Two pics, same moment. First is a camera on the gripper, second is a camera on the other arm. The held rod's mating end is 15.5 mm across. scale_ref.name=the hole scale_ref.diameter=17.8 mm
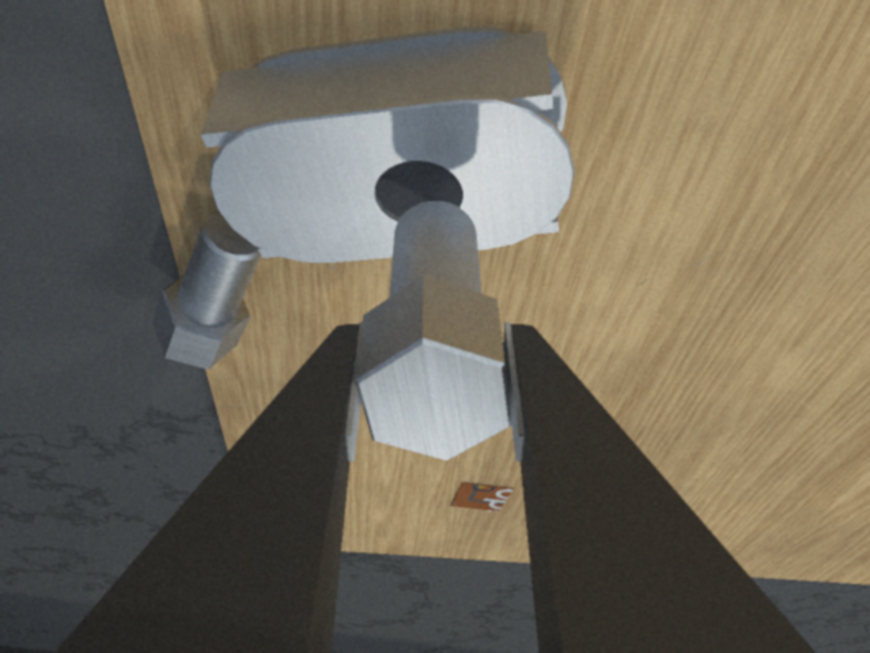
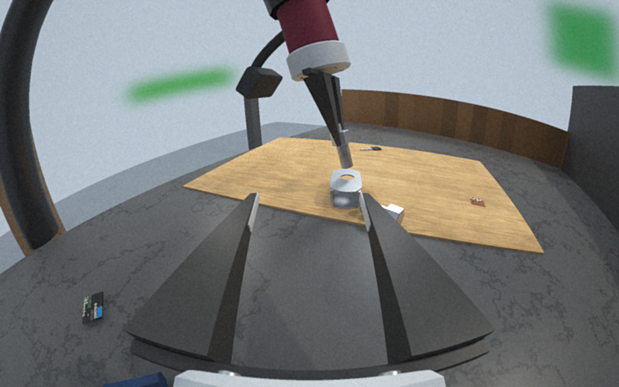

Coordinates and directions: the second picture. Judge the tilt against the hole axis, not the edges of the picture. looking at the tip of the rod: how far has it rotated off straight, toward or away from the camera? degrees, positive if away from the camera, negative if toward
-4°
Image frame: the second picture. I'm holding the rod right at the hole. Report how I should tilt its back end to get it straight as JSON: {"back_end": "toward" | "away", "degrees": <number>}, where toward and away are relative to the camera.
{"back_end": "toward", "degrees": 4}
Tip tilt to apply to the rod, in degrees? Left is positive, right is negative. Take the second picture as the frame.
+15°
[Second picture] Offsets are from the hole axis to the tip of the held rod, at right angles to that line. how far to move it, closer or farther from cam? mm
closer, 4 mm
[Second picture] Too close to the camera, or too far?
Too far.
